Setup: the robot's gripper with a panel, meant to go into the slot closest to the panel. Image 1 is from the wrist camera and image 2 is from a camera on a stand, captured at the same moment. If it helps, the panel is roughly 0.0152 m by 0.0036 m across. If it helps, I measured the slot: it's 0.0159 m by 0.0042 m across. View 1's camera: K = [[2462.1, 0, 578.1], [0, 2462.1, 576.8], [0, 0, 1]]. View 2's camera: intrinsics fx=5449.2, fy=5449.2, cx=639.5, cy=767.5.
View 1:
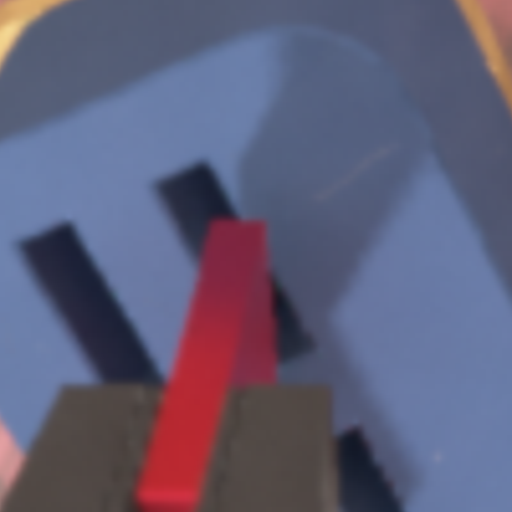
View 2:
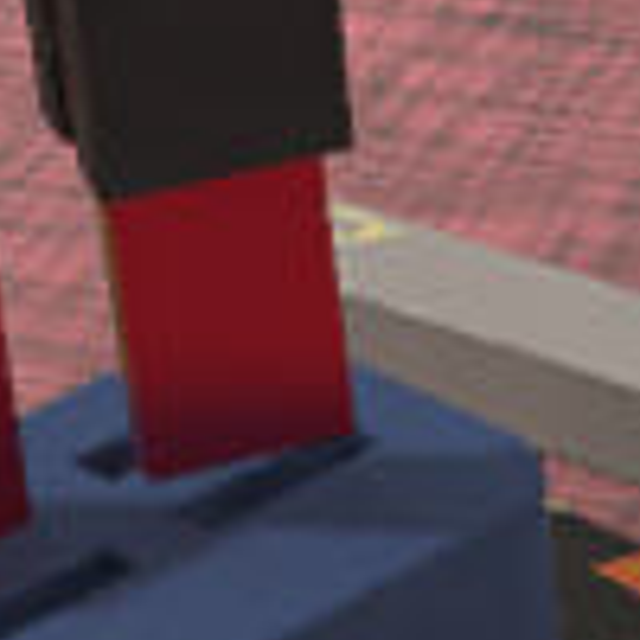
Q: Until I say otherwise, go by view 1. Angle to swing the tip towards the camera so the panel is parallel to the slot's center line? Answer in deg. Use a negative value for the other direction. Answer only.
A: -1
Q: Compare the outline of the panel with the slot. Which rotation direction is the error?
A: Clockwise
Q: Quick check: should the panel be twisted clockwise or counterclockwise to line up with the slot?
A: counterclockwise
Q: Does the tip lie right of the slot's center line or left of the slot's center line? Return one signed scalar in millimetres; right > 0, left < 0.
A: +1.7
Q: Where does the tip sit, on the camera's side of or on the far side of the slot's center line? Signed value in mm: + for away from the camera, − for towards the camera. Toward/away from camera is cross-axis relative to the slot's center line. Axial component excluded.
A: +1.9
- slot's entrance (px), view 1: (235, 271)
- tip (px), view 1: (247, 320)
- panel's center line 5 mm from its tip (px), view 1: (239, 353)
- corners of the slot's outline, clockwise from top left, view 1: (152, 185), (207, 162), (314, 353), (261, 374)
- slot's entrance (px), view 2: (278, 473)
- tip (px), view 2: (246, 448)
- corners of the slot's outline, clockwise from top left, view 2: (172, 508), (342, 420), (382, 439), (212, 527)
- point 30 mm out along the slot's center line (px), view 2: (231, 86)
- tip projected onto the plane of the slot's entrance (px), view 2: (251, 487)
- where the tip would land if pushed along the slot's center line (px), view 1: (252, 300)
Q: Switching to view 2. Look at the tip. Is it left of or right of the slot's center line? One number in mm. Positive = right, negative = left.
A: -2.0
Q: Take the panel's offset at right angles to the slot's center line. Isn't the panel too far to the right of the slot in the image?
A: No
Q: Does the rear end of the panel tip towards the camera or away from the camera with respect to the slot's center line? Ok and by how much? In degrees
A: 1 deg towards
